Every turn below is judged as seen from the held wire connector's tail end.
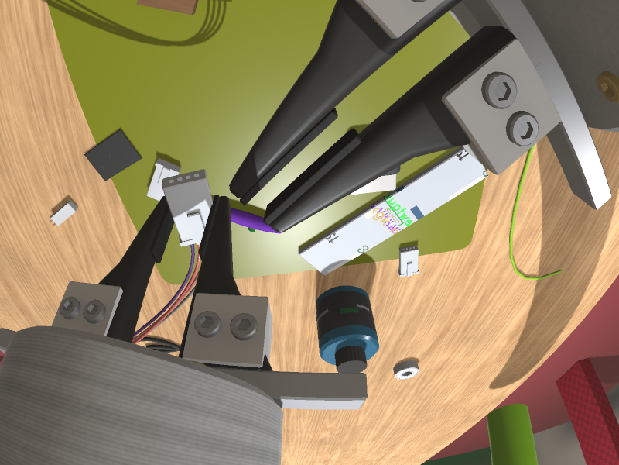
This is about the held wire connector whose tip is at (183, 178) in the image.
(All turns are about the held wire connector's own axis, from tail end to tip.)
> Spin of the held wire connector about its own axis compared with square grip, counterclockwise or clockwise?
Clockwise

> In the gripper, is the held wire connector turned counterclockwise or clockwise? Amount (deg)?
Clockwise, 20°
